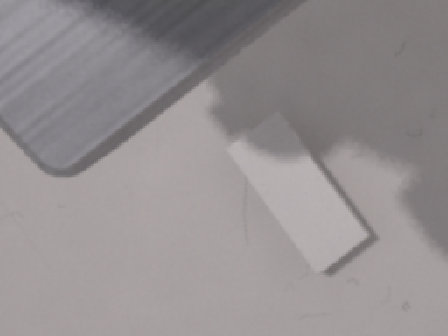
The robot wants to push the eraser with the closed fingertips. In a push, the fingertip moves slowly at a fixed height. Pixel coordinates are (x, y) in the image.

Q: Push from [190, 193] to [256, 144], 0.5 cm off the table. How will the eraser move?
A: It slides, and turns clockwise by about 20° (seen from above).
